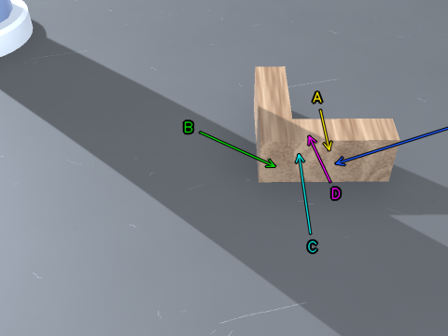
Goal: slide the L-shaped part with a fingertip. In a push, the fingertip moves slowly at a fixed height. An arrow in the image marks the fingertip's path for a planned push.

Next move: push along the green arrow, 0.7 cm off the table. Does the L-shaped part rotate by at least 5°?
Yes.
